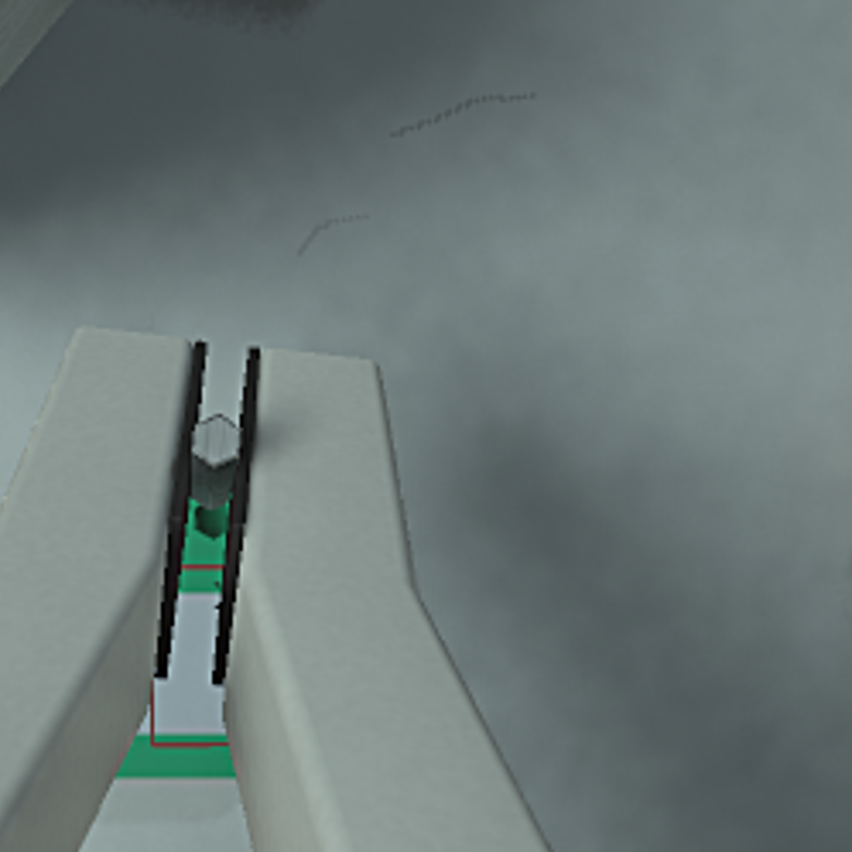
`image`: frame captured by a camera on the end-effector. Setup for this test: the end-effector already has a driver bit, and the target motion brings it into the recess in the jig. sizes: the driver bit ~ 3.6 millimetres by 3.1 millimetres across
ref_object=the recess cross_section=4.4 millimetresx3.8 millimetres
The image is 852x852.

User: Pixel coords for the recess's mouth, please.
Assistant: [213, 518]
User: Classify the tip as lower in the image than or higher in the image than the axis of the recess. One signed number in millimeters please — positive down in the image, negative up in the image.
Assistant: -0.1
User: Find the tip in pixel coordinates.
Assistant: [211, 490]
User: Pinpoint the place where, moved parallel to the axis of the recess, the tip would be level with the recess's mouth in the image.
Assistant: [208, 517]
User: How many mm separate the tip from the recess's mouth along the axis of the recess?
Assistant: Unclear from nearly end-on: probably 17 to 35 mm. A look from the side would settle it.
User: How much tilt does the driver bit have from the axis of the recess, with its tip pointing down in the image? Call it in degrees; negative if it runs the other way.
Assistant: 0
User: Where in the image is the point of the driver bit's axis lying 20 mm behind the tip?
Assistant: [214, 465]
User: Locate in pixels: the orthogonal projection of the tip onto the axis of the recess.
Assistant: [217, 492]
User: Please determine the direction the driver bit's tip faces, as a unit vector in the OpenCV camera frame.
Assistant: [-0.03, 0.11, 0.99]
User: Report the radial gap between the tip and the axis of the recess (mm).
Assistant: 0.6
